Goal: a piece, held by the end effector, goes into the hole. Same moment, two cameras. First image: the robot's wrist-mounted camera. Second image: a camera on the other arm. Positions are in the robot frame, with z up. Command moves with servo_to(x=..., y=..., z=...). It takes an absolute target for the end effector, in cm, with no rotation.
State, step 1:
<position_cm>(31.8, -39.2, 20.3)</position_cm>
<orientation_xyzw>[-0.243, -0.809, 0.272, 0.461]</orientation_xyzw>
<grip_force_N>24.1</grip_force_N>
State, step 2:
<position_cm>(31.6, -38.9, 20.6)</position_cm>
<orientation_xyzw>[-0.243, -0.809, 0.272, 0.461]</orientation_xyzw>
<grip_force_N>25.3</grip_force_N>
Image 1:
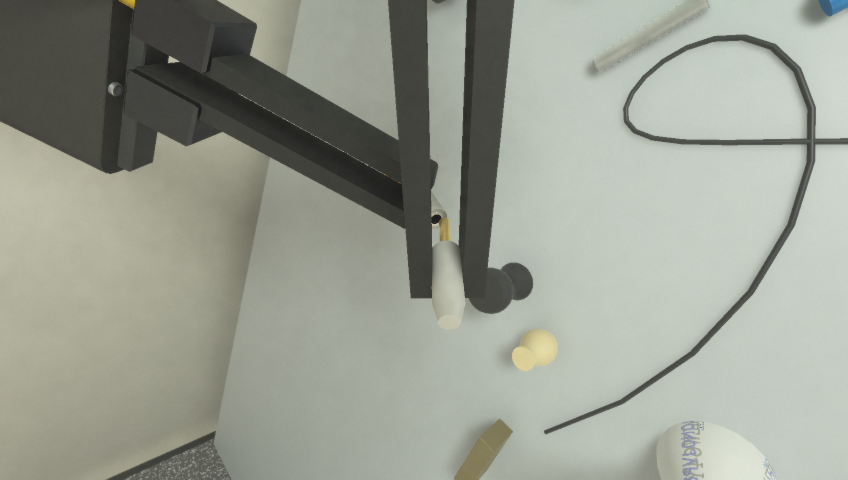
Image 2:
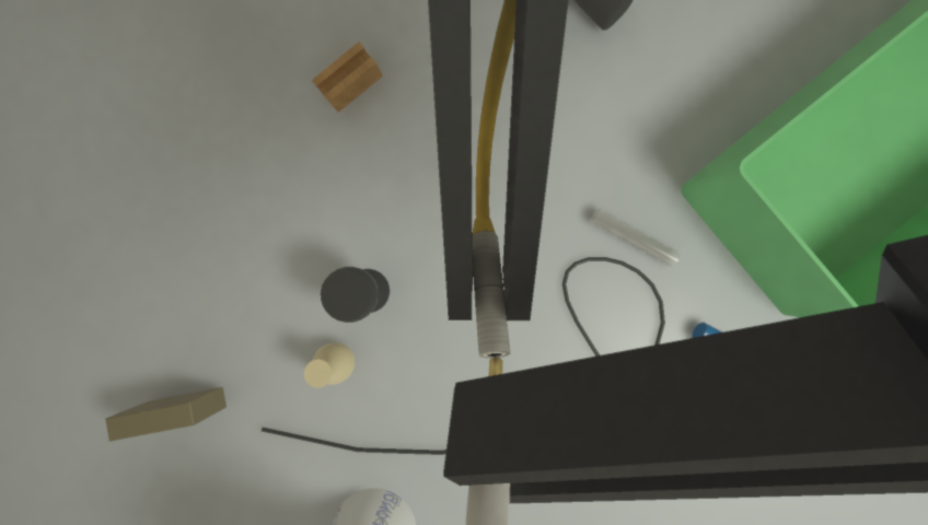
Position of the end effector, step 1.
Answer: (31.8, -39.2, 20.3)
